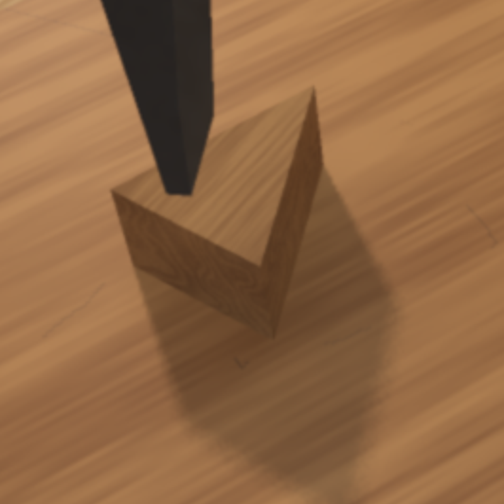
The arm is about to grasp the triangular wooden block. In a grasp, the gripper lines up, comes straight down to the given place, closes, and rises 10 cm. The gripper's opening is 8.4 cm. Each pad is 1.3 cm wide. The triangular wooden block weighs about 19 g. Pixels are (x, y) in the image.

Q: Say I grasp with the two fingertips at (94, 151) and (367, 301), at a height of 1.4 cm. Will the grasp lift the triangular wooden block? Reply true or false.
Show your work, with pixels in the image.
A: Way in: clear.
The fingers overlap it by 1.5 cm from their tips.
Width at the pads: 3.7 cm
Once gripped, the pads press on it about 25° from head-on.
Weight: about 19 g
Center of mass: (236, 217), 0.3 cm horizontally from the middle of where it's gripped
The pads can hold that.
Answer: true
